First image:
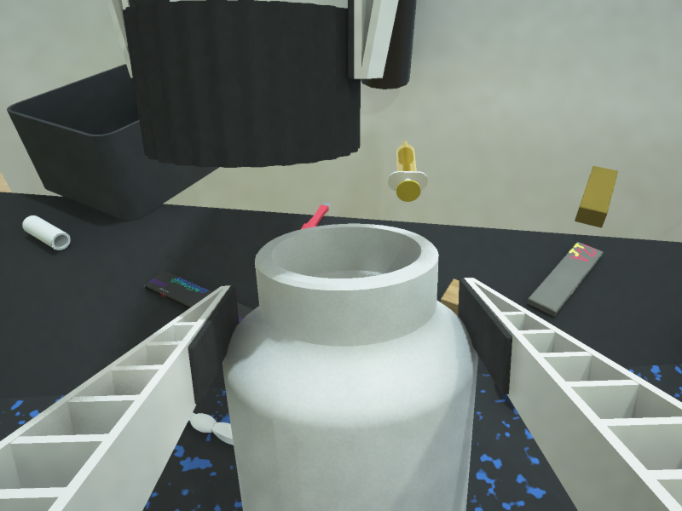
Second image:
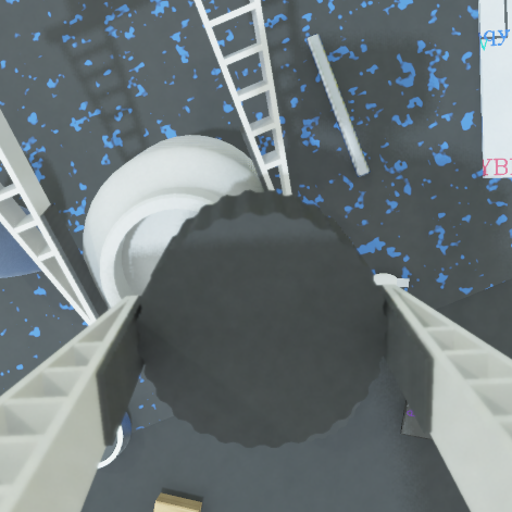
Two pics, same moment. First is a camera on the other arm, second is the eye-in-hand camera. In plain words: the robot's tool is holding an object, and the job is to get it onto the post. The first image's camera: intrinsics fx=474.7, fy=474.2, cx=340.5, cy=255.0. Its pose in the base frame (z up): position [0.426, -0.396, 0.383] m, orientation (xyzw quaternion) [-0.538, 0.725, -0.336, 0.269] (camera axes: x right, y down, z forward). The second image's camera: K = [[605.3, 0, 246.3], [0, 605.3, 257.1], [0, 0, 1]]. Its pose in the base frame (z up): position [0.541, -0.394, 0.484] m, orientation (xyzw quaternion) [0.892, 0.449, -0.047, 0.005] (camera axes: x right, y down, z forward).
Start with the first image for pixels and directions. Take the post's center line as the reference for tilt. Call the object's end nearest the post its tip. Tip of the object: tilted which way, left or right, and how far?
2° to the left

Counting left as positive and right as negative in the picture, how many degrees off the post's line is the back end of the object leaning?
-2°

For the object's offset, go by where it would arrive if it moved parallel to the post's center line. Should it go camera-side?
Yes.

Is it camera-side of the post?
No.

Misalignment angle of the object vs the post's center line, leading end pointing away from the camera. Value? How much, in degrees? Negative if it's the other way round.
1
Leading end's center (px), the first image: [255, 147]
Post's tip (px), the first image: [346, 249]
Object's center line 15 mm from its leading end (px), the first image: [251, 84]
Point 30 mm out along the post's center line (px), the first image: [342, 129]
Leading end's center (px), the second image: [259, 291]
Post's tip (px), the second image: [178, 272]
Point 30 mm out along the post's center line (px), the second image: [169, 307]
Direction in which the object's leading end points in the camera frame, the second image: [0.00, -0.26, 0.97]
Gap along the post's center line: 25.7 mm
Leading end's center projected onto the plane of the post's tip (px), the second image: [255, 264]
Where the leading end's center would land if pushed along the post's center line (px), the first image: [265, 244]
